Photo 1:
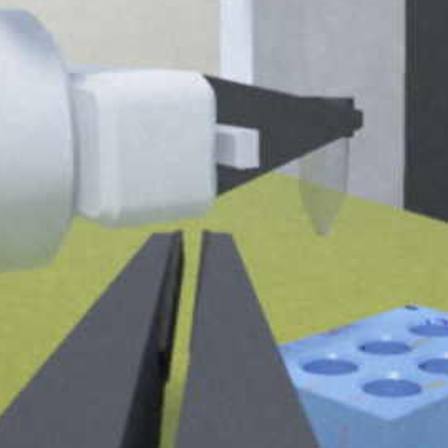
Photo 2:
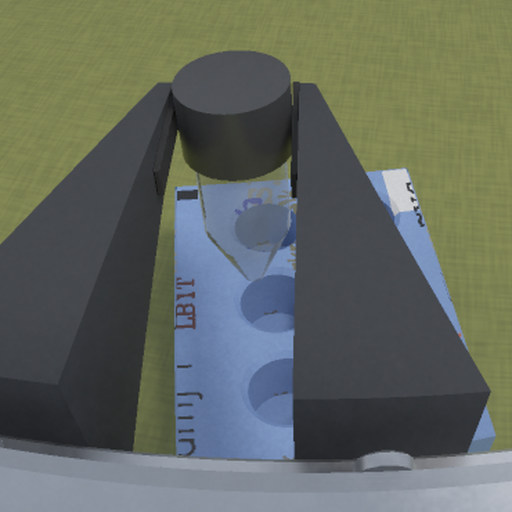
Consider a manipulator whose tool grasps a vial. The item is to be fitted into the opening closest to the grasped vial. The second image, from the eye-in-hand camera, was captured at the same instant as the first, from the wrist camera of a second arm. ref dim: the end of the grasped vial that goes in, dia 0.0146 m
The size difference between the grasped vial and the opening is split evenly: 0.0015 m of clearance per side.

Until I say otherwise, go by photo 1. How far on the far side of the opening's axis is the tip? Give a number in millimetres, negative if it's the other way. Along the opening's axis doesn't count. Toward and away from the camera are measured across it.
4

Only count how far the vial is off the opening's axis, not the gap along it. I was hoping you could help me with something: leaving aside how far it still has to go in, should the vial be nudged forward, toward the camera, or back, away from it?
forward

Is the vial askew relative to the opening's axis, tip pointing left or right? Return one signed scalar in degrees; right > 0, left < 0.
-1

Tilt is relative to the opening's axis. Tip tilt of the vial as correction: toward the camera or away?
As correction, the tip should be tilted 4° away from the camera.

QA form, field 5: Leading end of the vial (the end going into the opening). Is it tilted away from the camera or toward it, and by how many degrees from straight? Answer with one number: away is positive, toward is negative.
-4°
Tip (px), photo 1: (321, 234)
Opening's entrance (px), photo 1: (330, 364)
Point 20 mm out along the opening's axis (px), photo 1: (330, 302)
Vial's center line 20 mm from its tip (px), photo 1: (323, 168)
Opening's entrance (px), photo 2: (287, 387)
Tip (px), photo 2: (254, 274)
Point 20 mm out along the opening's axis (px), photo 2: (286, 338)
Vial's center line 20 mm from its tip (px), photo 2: (243, 191)
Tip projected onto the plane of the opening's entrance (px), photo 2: (263, 385)
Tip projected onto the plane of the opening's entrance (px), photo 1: (320, 359)
